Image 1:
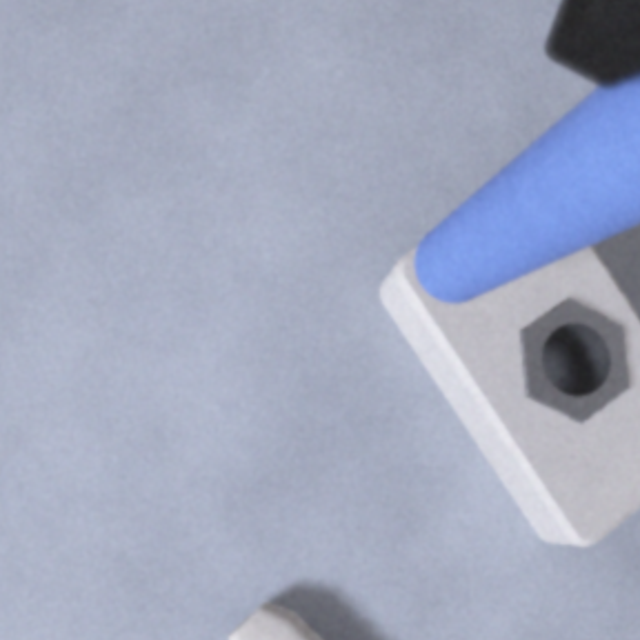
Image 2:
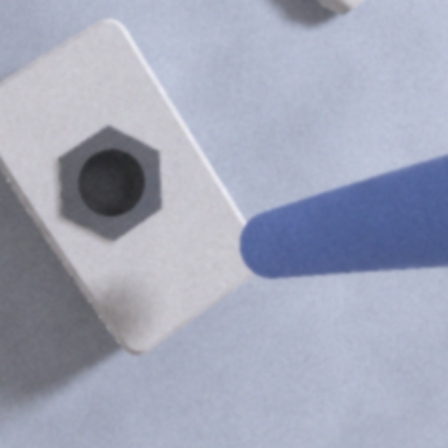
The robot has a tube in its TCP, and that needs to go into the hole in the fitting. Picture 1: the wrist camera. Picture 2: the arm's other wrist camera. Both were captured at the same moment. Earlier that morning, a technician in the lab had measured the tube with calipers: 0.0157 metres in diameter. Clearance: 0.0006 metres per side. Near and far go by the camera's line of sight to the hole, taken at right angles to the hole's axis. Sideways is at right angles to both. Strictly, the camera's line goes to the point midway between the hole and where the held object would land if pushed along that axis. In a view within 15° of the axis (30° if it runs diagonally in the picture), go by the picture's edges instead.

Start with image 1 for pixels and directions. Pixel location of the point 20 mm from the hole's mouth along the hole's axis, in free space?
[611, 345]

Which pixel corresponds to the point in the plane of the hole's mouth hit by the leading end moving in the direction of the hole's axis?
[427, 289]

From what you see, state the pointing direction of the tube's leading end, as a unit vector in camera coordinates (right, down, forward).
[-0.20, 0.09, 0.97]

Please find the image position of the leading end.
[453, 263]

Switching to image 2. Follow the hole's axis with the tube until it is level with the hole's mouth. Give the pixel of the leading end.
[243, 242]

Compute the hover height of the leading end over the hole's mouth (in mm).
23.3 mm

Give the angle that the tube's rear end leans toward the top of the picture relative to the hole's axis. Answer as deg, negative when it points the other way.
5

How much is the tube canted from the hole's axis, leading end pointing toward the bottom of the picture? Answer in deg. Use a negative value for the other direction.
5

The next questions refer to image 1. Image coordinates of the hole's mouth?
[576, 359]

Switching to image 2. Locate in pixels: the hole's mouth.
[111, 182]

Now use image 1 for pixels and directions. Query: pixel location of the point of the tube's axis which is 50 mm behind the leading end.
[534, 212]

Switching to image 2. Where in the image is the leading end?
[271, 244]

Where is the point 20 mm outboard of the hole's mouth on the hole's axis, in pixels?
[122, 177]

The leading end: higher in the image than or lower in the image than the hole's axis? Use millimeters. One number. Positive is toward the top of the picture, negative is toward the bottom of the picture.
-16.1

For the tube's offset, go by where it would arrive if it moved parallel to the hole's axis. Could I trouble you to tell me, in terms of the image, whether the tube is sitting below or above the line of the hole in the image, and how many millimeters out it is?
Below, 16.1 mm

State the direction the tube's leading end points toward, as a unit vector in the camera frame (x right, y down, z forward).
[-0.42, -0.10, 0.90]

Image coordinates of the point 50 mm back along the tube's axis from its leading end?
[366, 226]

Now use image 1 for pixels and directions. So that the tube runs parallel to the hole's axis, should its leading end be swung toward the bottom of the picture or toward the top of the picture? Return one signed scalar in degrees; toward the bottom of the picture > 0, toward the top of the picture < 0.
4

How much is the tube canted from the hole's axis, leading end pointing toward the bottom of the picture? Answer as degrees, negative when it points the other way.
-4

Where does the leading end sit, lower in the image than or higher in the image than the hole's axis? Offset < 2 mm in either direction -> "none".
higher
